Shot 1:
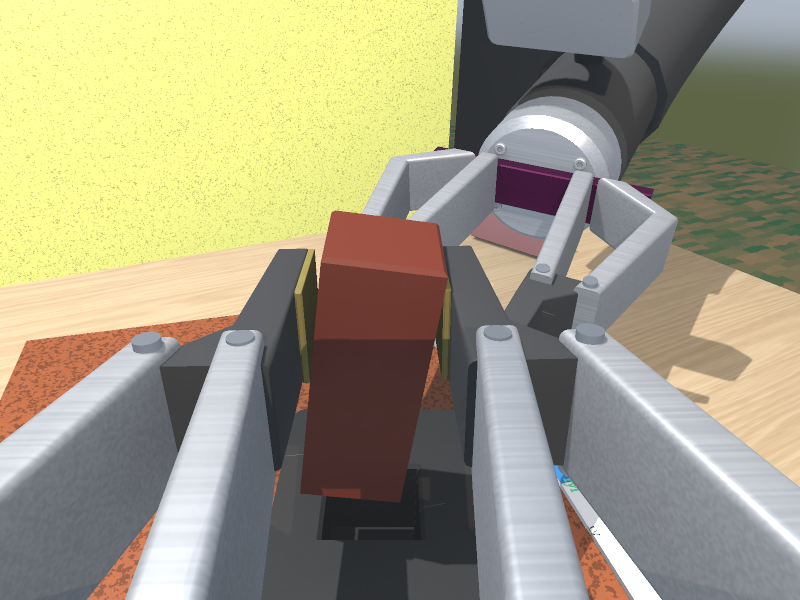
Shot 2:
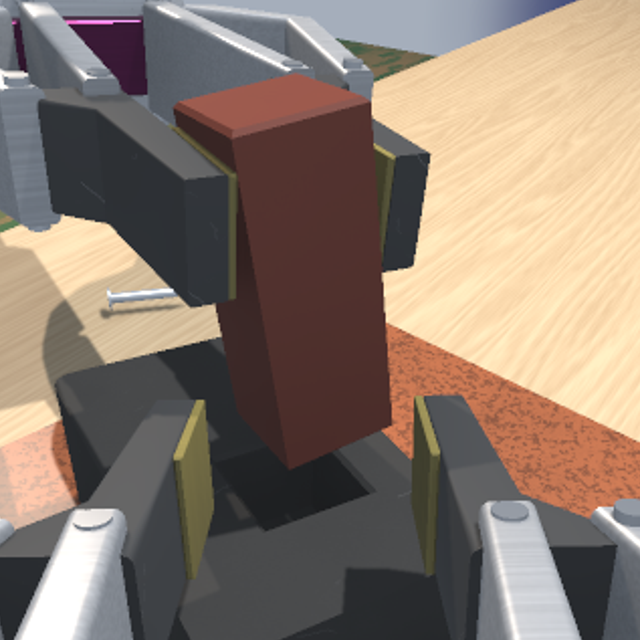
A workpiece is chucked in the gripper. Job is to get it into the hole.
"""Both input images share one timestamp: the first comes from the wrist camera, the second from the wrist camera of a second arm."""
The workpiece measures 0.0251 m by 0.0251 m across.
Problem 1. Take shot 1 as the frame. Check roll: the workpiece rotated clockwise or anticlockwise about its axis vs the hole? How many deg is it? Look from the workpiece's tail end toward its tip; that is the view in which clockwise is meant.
0°
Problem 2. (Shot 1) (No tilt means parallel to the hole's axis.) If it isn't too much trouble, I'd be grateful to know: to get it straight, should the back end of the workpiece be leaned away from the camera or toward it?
Away
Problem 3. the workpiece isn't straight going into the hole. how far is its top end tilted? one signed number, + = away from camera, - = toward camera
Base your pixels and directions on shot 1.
-4°
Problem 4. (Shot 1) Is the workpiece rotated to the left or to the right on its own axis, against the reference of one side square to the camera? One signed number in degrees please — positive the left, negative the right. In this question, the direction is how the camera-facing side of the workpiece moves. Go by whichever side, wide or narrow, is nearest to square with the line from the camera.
-3
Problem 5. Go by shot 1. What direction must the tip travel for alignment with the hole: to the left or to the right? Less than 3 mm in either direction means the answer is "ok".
Right
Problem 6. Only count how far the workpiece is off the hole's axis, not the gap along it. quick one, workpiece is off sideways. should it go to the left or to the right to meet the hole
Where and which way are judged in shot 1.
to the right
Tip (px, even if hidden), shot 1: (352, 463)
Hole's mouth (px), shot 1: (372, 498)
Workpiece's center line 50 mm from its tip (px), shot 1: (375, 306)
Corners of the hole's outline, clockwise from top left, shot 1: (329, 465), (416, 466), (421, 536), (321, 536)
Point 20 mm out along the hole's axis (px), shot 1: (372, 442)
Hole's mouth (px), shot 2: (291, 474)
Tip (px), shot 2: (313, 422)
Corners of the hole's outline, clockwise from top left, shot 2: (215, 458), (313, 428), (370, 490), (265, 527)
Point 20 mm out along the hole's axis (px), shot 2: (292, 401)
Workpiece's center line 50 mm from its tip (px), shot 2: (281, 198)
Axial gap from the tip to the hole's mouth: 0.0129 m
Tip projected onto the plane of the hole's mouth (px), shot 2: (312, 467)
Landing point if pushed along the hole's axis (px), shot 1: (353, 498)
